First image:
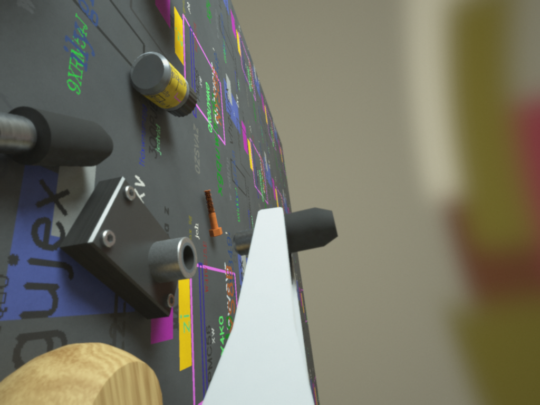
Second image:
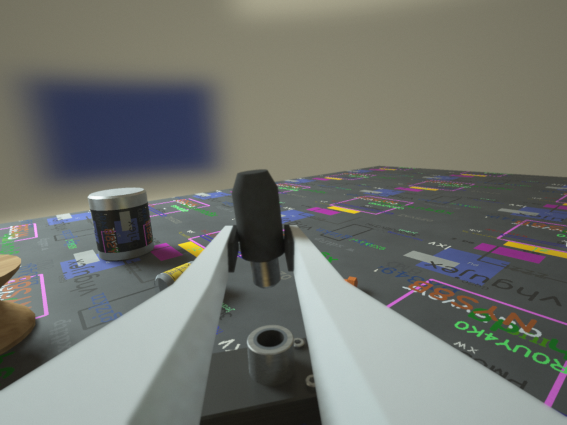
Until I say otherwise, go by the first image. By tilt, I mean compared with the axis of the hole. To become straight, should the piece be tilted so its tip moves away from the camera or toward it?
It should be tilted so its tip moves toward the camera.

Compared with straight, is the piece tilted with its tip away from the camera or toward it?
It's tilted with its tip away from the camera.

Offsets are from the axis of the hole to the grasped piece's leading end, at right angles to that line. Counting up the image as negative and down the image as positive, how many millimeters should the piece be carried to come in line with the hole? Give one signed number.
+2.6 mm

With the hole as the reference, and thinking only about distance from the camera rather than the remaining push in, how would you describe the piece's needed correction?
Closer to the camera

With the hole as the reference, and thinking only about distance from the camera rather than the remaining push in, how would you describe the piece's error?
Further from the camera than the target

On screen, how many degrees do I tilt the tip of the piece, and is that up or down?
2.8°, up
